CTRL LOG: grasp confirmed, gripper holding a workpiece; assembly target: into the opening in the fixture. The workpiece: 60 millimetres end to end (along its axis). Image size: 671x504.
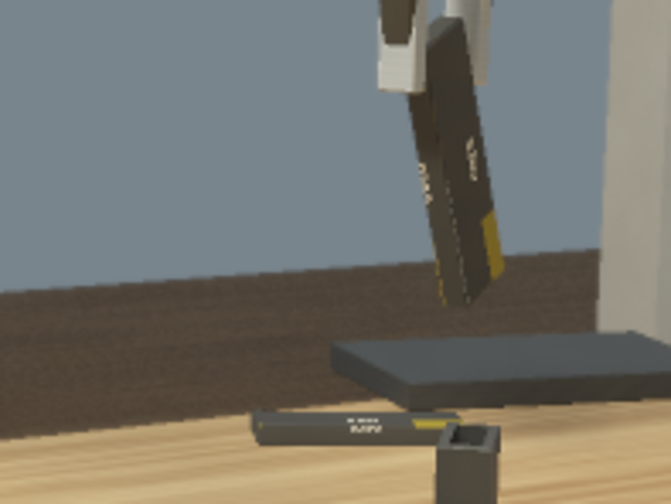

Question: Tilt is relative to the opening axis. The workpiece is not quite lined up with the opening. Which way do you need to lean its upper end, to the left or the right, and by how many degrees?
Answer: To the right, 10.7°

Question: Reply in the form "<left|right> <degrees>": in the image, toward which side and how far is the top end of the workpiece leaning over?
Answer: left 10.7

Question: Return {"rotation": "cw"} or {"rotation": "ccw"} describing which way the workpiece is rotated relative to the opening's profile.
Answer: {"rotation": "cw"}

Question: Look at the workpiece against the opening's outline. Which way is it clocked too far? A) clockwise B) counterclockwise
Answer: A

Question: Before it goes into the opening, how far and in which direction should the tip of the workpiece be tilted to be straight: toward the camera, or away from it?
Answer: 18.6° toward the camera
